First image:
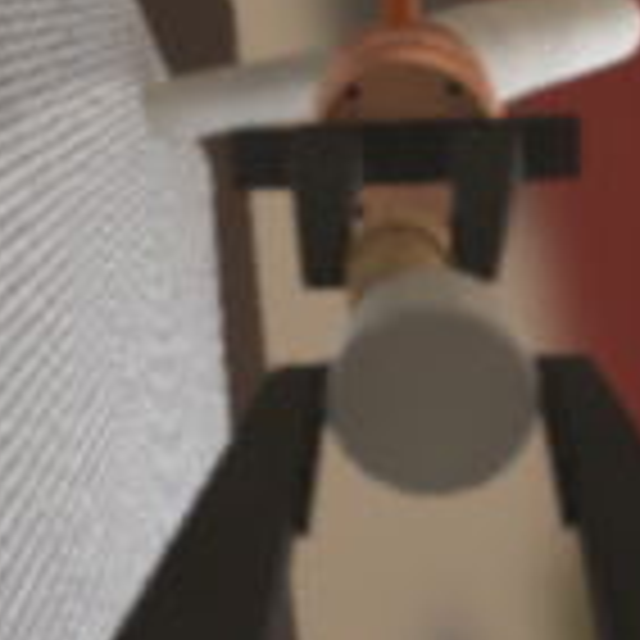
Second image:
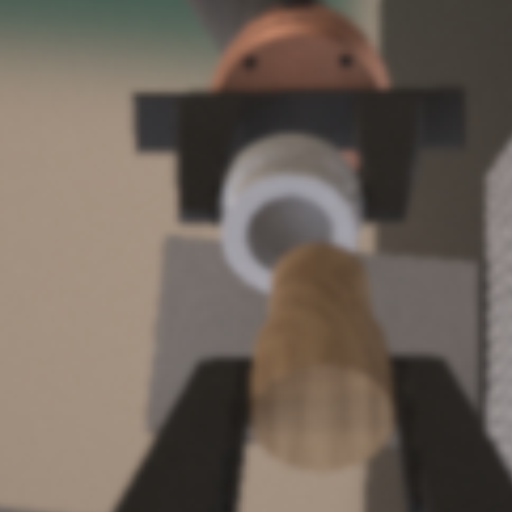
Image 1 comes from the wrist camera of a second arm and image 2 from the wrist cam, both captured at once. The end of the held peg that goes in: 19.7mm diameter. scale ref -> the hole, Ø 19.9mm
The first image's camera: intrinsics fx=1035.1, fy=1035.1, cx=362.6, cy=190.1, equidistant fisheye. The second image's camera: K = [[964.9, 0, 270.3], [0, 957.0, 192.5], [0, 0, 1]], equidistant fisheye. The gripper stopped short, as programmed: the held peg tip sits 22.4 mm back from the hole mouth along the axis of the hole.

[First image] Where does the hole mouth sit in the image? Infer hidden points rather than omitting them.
(431, 350)

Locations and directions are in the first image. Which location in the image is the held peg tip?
(396, 305)

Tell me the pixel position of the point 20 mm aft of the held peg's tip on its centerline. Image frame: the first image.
(398, 281)

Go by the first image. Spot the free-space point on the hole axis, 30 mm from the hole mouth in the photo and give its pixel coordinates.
(429, 294)

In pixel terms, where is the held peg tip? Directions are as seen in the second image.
(319, 279)

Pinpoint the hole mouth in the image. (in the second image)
(290, 236)

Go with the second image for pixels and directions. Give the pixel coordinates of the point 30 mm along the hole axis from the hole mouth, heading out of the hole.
(287, 299)

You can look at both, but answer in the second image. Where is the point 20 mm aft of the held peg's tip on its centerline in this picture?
(320, 335)

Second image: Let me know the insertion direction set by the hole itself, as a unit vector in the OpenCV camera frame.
[0.04, -0.37, 0.93]

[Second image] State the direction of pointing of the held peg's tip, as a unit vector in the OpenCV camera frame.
[0.03, -0.44, 0.90]

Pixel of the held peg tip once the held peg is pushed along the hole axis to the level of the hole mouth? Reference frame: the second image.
(319, 234)

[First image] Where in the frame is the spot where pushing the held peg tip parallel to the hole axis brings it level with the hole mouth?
(394, 348)

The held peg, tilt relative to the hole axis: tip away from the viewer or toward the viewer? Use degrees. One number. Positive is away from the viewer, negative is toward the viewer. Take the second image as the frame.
-5

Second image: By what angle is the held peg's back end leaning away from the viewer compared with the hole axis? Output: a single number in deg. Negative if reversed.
+5

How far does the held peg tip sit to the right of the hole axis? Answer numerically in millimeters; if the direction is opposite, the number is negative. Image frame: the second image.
+6

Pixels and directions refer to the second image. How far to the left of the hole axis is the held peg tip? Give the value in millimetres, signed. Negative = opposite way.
-6
